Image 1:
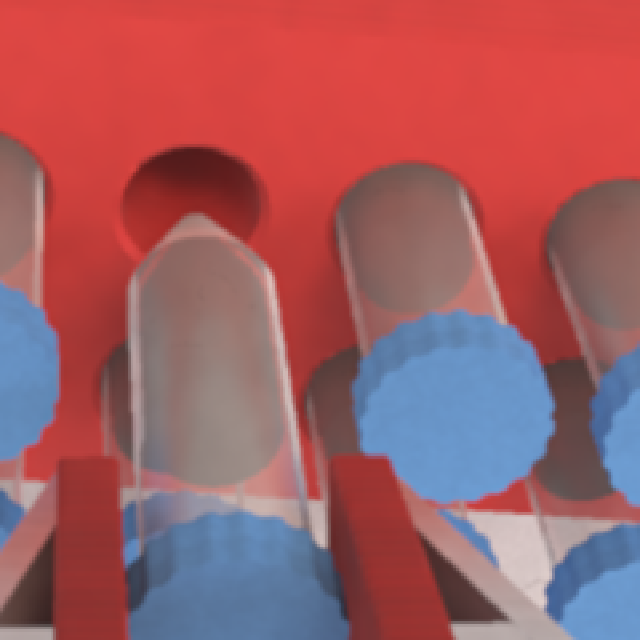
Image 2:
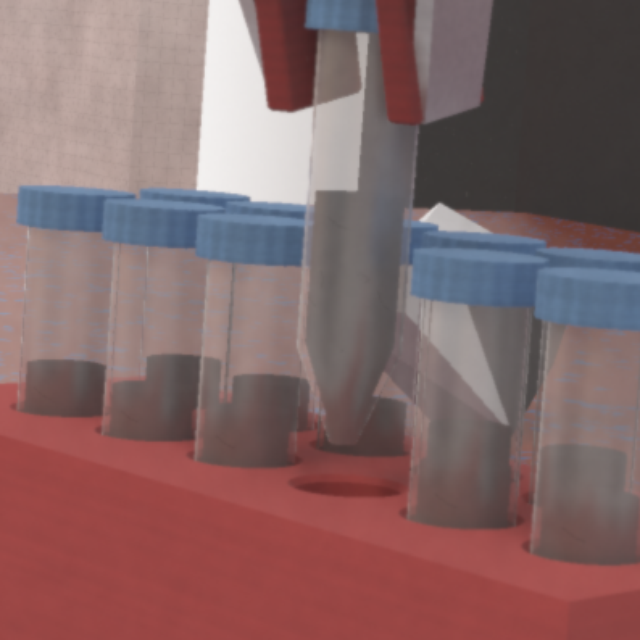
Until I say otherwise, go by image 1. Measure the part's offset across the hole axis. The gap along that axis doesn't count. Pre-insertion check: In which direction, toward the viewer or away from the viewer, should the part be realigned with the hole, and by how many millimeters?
Away from the viewer, 1.6 mm
